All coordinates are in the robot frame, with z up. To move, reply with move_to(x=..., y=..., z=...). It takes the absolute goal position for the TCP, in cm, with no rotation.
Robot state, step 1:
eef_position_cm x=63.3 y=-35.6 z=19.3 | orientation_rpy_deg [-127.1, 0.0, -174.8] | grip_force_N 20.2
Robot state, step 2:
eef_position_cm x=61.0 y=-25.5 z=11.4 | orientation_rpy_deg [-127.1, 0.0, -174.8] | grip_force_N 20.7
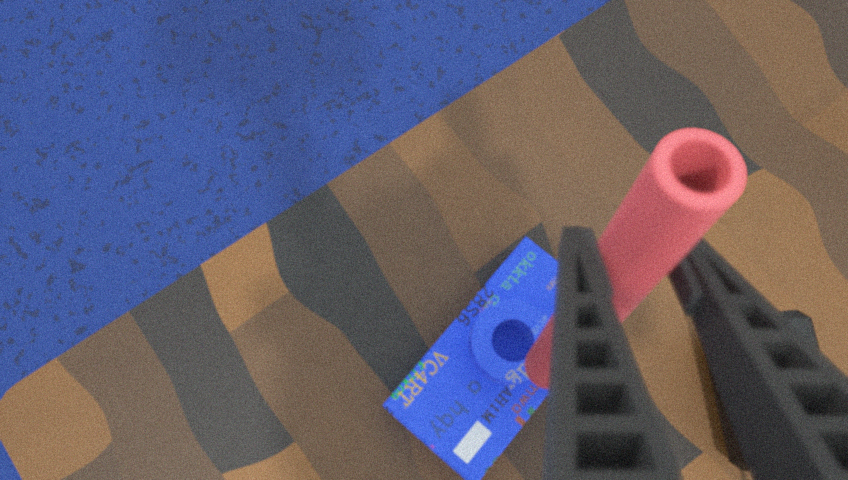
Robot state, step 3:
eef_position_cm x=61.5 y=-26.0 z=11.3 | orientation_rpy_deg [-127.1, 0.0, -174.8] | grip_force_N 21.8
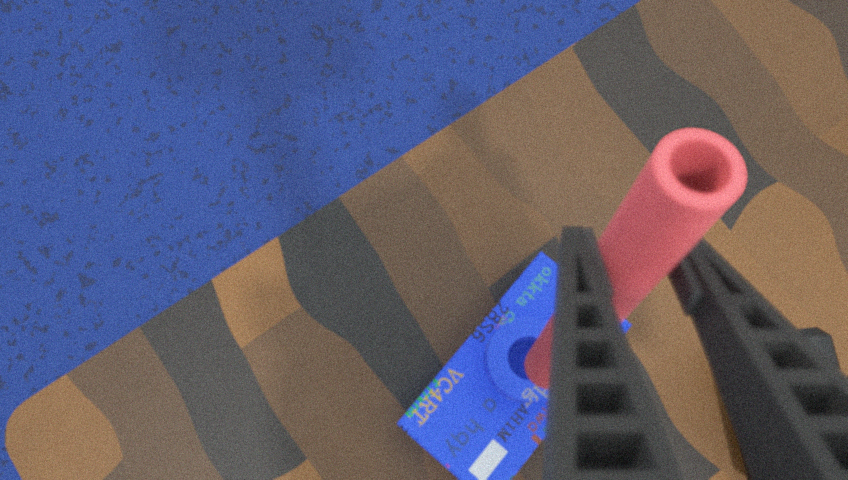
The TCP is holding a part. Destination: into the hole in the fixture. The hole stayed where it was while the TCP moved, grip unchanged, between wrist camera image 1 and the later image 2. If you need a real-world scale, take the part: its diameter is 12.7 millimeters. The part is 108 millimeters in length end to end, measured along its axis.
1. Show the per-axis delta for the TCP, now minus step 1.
x=-1.8 y=9.6 z=-8.0
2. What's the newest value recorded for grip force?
21.8 N
